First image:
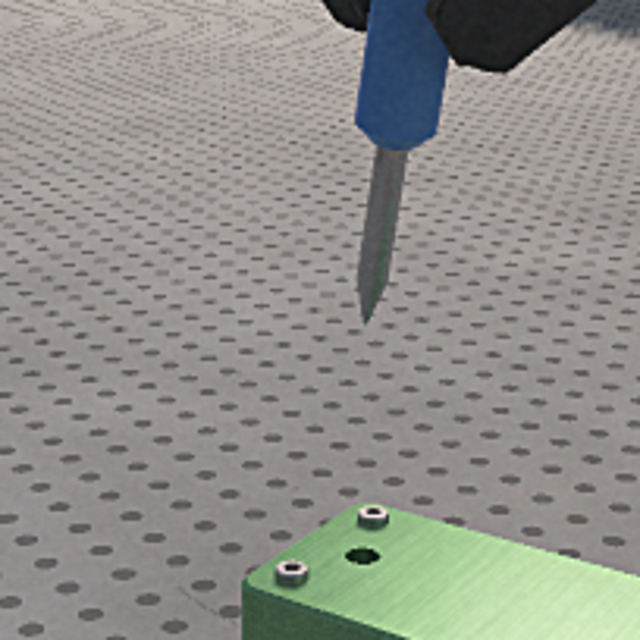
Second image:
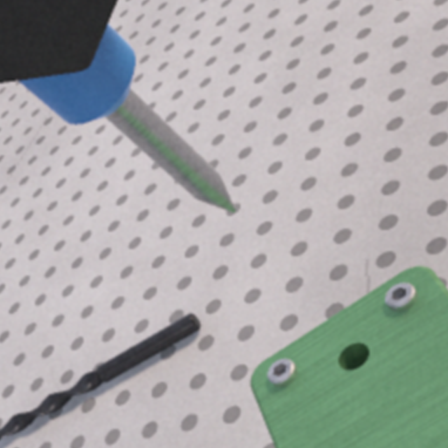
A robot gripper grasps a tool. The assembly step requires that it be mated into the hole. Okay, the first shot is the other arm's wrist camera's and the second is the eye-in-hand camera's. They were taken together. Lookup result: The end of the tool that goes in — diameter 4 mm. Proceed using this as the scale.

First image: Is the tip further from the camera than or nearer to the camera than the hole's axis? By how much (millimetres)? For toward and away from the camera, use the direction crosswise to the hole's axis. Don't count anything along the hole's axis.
0.0 mm

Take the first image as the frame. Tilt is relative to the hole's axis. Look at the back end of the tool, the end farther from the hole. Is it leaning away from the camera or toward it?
Toward it

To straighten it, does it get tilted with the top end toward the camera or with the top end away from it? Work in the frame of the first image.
Top away
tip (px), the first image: (365, 323)
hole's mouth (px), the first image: (362, 556)
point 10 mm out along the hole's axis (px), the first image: (363, 482)
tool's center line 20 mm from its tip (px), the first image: (388, 174)
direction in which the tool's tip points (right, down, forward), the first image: [-0.12, 0.93, 0.34]
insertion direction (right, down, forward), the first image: [0.00, 0.98, 0.18]
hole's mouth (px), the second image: (353, 356)
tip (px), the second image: (234, 210)
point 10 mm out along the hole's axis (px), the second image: (318, 313)
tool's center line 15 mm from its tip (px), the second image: (161, 143)
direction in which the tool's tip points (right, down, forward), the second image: [0.63, 0.44, 0.64]
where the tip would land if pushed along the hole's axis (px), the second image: (354, 356)
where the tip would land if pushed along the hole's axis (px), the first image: (363, 556)
